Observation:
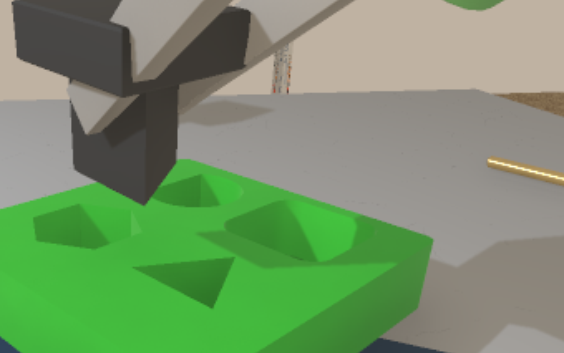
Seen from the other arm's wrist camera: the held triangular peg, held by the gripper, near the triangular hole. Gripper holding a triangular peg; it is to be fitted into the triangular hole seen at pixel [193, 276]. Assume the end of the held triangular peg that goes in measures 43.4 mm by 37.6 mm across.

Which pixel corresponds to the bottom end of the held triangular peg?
(131, 180)
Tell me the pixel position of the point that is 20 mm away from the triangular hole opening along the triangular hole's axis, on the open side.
(194, 229)
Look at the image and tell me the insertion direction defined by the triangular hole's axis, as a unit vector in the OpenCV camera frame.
[-0.02, 0.89, 0.46]
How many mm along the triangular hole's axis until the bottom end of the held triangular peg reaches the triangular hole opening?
30.7 mm
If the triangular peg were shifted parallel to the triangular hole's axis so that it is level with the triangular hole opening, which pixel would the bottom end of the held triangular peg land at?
(132, 249)
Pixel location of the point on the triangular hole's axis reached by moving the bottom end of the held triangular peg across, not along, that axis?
(195, 202)
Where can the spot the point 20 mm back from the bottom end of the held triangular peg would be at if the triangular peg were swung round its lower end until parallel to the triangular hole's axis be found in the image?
(131, 131)
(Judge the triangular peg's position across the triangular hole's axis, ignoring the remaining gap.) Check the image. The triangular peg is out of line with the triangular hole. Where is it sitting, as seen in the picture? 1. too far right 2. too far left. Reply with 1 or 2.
2
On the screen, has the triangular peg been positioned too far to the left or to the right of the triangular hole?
It has been positioned too far to the left.
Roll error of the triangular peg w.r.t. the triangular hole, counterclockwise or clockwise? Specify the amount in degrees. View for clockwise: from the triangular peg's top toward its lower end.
0°
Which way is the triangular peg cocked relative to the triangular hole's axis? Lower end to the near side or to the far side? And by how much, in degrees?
5° to the far side
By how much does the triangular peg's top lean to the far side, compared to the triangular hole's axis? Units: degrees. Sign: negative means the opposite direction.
-5
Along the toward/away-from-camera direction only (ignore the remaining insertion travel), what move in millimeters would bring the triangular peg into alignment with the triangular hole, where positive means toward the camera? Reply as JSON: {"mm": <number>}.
{"mm": 23.3}
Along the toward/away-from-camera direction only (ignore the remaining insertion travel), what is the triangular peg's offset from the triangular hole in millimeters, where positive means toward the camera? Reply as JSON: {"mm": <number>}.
{"mm": -23.3}
